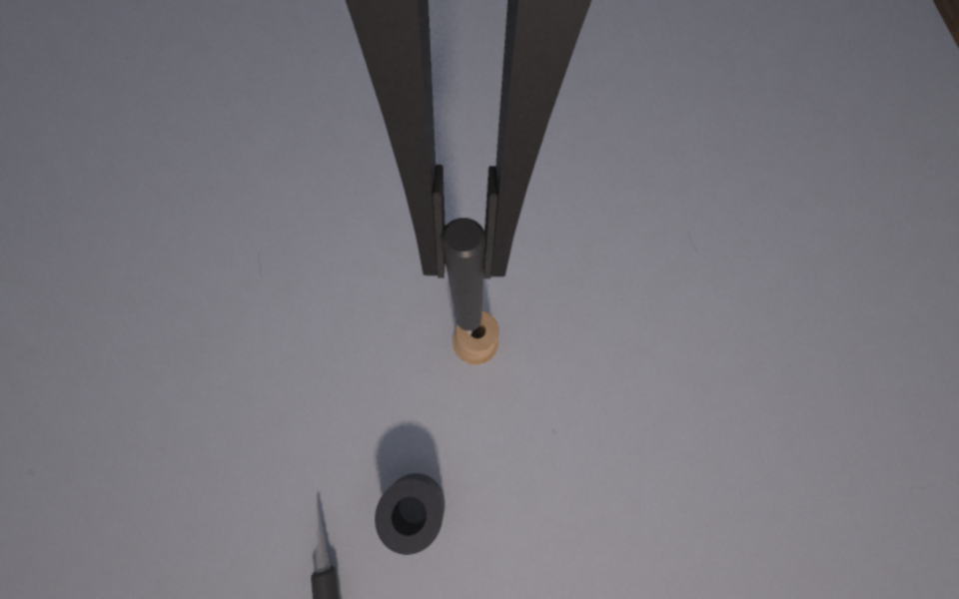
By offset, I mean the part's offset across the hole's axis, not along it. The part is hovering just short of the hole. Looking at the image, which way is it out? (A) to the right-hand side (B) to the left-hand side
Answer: B

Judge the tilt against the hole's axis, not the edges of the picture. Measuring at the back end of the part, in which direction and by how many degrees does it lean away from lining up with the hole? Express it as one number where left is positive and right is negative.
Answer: +2°

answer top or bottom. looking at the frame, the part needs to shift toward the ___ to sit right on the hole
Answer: top

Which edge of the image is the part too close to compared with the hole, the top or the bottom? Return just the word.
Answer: bottom

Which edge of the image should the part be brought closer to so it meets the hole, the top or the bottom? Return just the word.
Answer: top
